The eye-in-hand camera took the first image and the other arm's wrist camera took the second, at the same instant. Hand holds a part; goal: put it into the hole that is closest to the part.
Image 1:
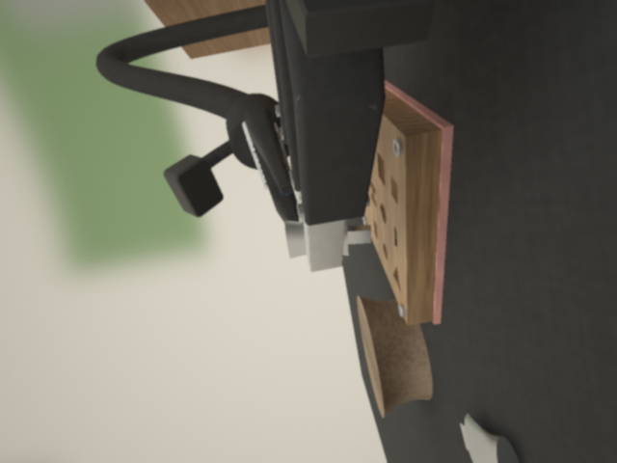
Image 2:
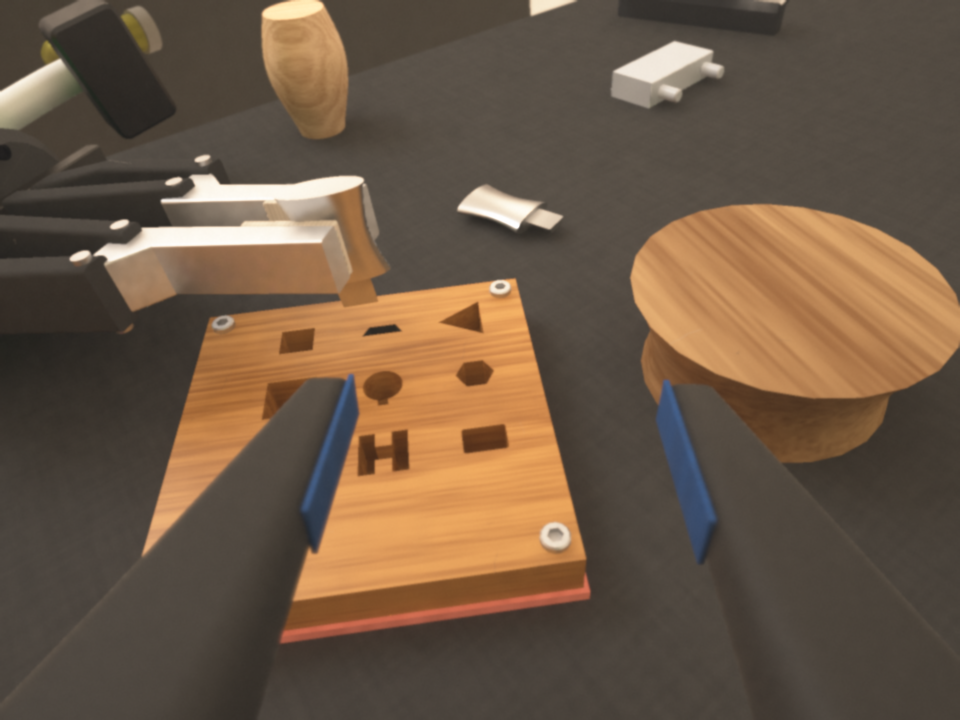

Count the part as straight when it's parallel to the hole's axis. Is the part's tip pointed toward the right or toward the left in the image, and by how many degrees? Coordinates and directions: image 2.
Toward the right, 5°

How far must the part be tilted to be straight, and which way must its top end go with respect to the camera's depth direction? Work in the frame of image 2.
5 degrees, top end away from the camera

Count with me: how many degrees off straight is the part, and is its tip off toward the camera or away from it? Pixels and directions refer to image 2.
5 degrees, away from the camera.

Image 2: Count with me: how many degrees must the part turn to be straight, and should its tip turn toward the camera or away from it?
5 degrees, toward the camera.

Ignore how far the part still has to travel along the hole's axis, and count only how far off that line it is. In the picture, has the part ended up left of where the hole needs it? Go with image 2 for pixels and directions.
Yes

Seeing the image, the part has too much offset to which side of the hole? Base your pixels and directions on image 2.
The left

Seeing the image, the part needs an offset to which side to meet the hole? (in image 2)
The right
